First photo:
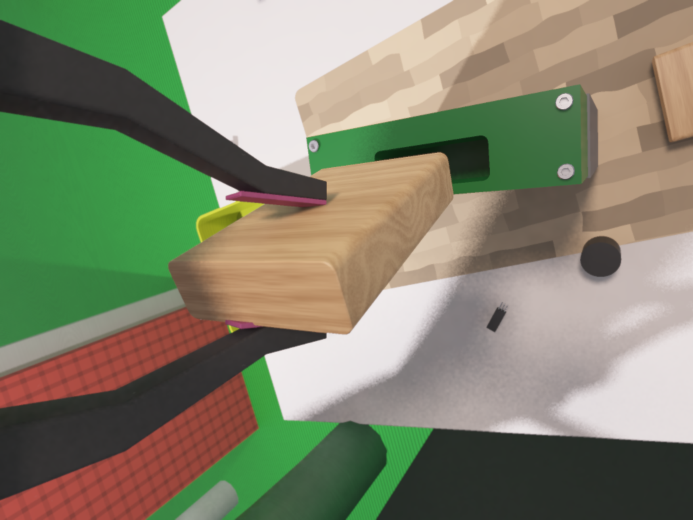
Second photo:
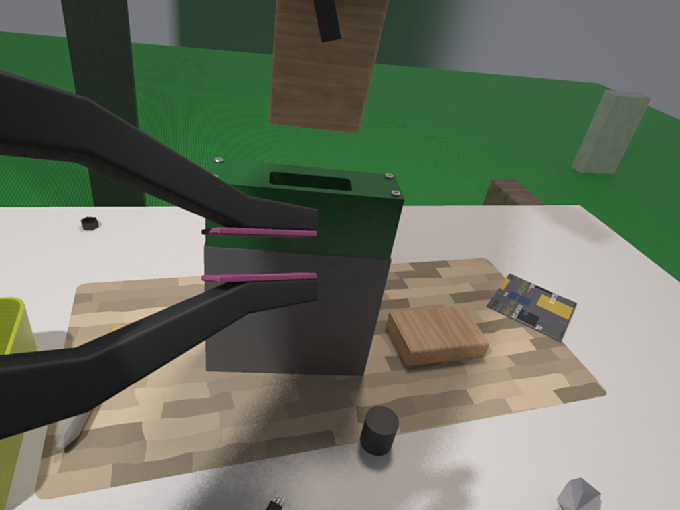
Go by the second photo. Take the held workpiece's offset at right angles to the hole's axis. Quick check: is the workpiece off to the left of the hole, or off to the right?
It's off to the left.
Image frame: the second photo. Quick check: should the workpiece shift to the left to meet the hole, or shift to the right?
It should shift to the right.
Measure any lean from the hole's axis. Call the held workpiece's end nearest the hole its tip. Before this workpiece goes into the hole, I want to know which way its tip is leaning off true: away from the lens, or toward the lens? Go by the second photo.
Away from the lens
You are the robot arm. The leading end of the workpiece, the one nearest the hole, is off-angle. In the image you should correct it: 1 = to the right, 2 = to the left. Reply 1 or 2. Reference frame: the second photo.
1
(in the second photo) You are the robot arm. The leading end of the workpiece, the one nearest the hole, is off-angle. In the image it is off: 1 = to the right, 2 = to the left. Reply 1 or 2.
2
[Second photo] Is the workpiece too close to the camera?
Yes.
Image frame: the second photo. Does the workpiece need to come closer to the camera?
No.
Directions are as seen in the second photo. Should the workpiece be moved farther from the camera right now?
Yes
